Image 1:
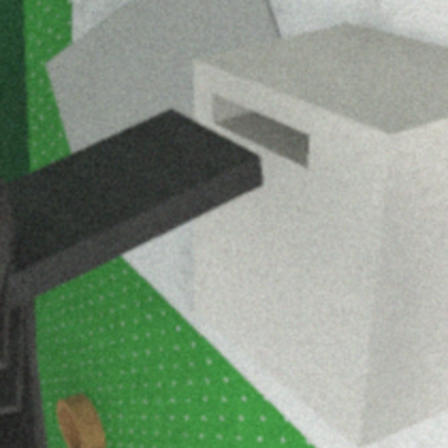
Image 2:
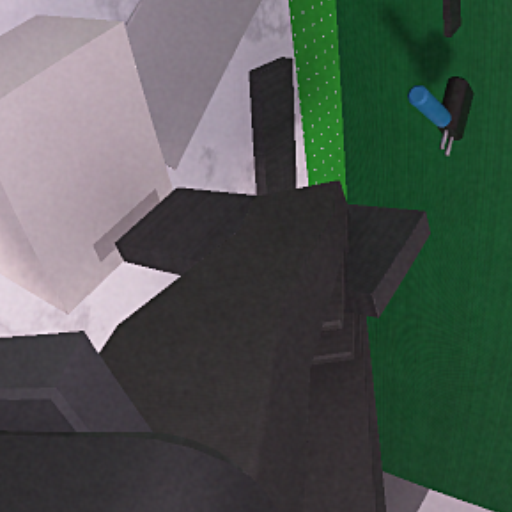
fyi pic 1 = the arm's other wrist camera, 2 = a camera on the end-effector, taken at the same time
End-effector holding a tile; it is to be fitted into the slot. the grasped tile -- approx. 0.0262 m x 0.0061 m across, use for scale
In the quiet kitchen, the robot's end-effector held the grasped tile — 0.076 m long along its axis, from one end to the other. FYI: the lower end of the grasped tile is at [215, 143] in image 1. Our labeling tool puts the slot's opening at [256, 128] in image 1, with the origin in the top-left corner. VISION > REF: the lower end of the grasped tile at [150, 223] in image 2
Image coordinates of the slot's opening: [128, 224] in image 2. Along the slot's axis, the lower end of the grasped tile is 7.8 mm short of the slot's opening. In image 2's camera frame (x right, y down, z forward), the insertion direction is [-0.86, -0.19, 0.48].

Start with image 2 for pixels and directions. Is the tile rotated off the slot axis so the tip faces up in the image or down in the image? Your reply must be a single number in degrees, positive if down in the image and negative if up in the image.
7
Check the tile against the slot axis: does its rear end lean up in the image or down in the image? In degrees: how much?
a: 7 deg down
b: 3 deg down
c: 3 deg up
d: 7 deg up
d
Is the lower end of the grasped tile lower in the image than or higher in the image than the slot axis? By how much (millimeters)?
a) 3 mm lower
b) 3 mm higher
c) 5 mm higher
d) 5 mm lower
b
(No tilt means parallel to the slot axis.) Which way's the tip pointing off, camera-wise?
Away from the camera.
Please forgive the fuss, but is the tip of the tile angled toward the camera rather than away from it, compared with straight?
No
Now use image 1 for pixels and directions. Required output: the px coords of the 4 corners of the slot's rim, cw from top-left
[212, 92], [309, 135], [307, 169], [212, 122]
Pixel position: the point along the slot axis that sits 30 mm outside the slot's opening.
[115, 167]
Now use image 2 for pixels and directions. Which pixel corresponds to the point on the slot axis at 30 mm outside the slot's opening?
[210, 255]
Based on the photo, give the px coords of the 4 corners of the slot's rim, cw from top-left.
[92, 245], [155, 188], [161, 205], [100, 262]
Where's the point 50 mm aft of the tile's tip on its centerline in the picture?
[300, 247]
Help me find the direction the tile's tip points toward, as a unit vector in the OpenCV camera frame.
[-0.82, -0.03, 0.57]
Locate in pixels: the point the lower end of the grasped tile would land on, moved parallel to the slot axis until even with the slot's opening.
[131, 215]
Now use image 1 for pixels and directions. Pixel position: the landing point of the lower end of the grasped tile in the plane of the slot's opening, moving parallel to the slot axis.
[249, 133]
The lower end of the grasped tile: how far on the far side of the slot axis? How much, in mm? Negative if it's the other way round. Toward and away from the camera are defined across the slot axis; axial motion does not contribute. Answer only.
2
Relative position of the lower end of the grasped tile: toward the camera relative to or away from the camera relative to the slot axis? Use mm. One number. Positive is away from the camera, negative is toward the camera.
2
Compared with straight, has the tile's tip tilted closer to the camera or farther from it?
Closer to the camera.
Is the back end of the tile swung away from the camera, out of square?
Yes
